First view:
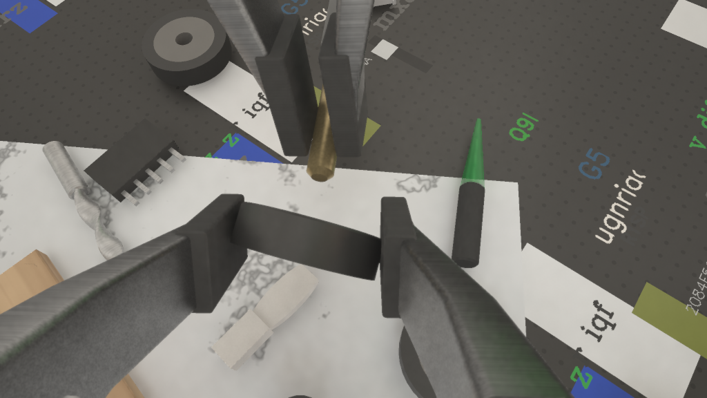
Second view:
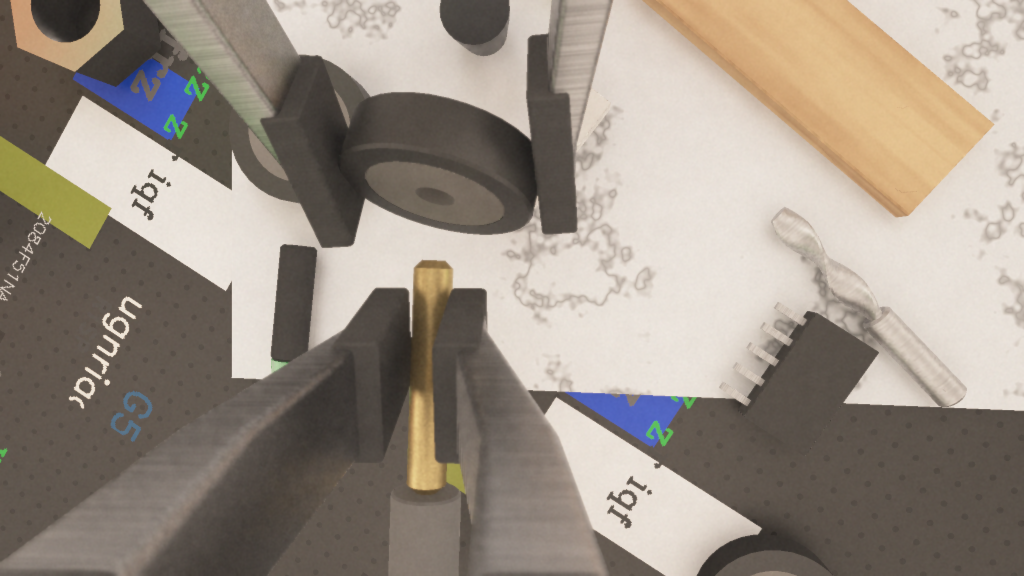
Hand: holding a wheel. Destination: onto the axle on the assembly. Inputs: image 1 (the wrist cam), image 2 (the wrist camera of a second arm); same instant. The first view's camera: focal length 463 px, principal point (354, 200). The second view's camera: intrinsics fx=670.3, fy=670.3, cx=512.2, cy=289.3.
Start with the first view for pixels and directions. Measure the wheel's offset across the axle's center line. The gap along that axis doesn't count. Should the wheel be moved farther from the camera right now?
No

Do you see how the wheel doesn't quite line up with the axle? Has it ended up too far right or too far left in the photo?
It's ended up too far right.

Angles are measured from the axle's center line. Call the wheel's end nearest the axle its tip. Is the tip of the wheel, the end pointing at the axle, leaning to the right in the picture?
Yes

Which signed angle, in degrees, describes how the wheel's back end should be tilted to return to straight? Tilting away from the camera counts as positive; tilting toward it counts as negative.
-19.3°

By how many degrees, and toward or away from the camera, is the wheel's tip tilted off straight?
19.3 degrees, toward the camera.

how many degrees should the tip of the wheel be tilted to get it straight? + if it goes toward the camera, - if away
-19.3°
